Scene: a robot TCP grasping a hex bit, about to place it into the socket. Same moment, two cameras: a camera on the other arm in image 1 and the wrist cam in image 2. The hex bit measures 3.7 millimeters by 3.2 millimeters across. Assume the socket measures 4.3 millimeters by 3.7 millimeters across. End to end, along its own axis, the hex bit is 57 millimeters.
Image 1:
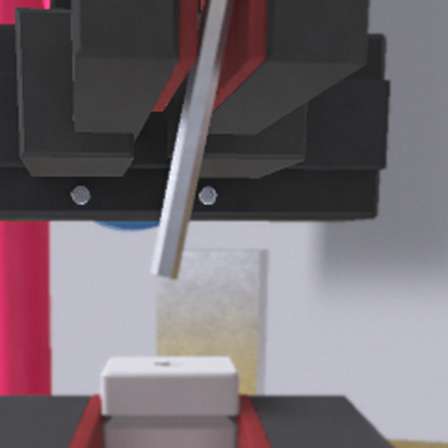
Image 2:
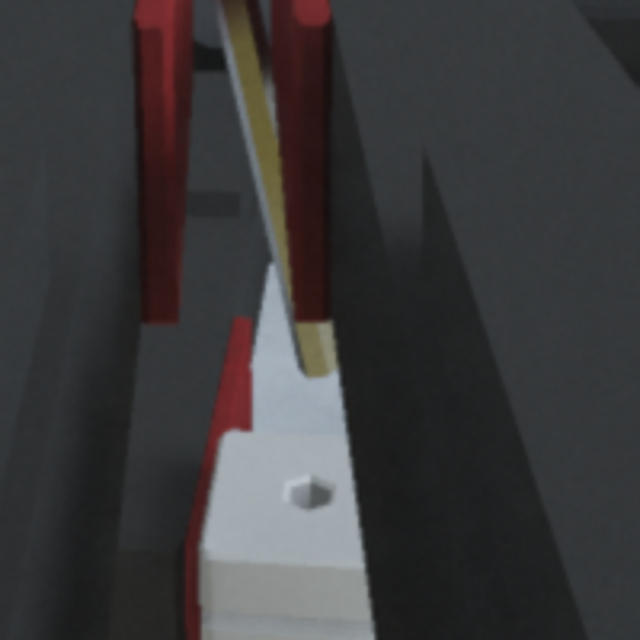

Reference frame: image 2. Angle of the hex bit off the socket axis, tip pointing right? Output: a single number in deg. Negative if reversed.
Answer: 12
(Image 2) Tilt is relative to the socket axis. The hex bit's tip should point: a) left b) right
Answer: a
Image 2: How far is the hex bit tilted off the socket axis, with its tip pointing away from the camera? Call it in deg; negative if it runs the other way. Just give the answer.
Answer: -1
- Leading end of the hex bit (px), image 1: [163, 278]
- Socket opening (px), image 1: [170, 364]
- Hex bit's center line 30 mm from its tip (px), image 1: [211, 40]
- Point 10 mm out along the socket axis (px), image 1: [170, 289]
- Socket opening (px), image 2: [309, 492]
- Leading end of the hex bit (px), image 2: [320, 369]
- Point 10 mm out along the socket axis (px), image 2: [309, 391]
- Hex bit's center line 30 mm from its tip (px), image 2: [246, 46]
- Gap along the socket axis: 11.6 mm
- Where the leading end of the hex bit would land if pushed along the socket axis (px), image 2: [320, 486]
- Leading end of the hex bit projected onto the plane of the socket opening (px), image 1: [163, 364]
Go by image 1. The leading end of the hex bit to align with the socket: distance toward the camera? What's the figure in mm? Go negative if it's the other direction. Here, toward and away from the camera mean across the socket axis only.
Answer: -0.9
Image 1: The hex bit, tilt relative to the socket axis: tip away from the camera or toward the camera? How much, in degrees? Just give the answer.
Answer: 0°
